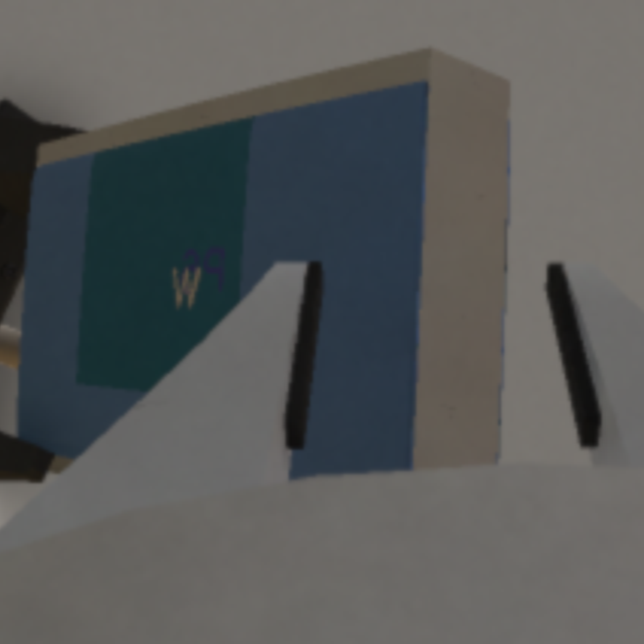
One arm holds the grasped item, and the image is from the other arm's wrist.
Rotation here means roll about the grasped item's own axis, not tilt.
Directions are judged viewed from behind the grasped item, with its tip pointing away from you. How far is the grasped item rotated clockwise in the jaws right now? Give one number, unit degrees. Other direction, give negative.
+22
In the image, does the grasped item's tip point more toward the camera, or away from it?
Toward
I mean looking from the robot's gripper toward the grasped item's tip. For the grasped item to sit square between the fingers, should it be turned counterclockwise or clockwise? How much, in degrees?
22° counterclockwise
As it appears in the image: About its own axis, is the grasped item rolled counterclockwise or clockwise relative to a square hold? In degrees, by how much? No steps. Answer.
22° counterclockwise
